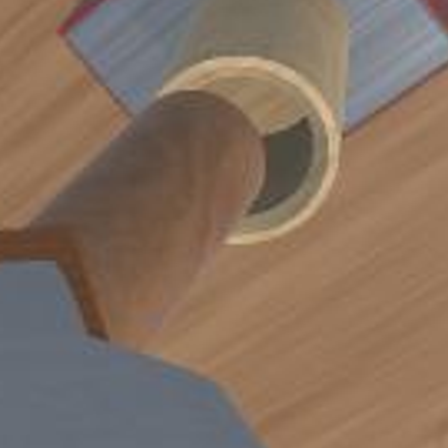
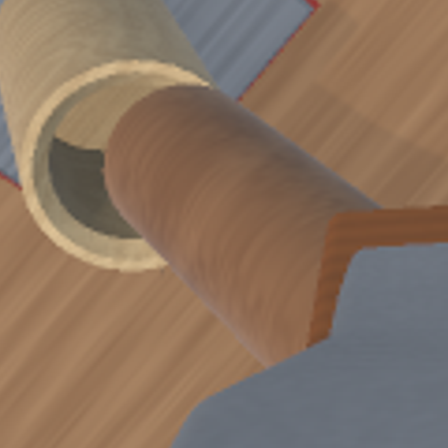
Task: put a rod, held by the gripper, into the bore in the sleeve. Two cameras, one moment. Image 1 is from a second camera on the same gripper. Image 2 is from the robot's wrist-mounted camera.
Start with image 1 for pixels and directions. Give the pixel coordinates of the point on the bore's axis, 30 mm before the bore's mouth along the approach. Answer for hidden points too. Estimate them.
[209, 249]

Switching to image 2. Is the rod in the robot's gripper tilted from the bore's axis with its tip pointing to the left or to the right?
Left

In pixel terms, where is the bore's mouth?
[137, 168]

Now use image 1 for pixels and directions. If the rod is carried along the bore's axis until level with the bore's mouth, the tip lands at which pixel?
[196, 154]

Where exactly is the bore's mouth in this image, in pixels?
[236, 153]

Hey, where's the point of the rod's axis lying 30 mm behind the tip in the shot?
[116, 251]

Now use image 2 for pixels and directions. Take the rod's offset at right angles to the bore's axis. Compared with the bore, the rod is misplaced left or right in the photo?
Right

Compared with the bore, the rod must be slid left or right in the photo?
Left

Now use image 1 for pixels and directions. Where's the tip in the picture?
[194, 159]

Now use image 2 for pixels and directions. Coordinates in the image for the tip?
[183, 162]

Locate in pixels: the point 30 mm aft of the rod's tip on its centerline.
[285, 251]

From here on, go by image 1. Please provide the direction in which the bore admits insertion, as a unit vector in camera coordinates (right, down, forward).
[0.29, -0.49, 0.82]

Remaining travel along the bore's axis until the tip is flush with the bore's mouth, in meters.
0.002 m

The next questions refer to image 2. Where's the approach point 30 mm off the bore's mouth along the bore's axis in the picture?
[182, 273]

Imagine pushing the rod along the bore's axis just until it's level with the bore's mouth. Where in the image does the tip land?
[181, 157]

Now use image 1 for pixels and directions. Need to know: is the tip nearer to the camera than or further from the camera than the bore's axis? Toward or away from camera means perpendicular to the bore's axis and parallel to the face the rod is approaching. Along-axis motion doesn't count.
Further
